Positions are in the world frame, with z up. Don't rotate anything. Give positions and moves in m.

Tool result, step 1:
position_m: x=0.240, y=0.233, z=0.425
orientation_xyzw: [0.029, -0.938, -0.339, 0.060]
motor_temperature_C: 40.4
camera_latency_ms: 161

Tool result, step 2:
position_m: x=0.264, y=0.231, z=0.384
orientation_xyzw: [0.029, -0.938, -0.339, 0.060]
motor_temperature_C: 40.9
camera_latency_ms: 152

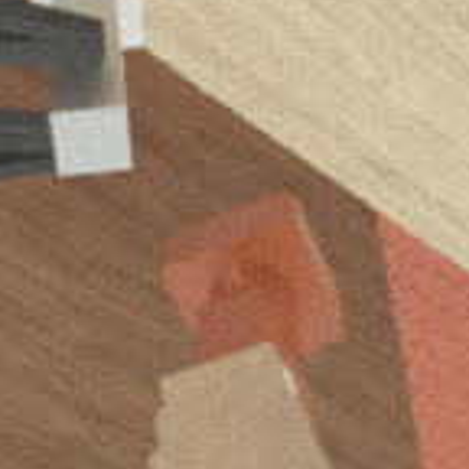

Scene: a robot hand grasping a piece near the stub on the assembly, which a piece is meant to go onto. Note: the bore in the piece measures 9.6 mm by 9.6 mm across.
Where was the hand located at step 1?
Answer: x=0.240, y=0.233, z=0.425

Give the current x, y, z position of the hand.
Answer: x=0.264, y=0.231, z=0.384
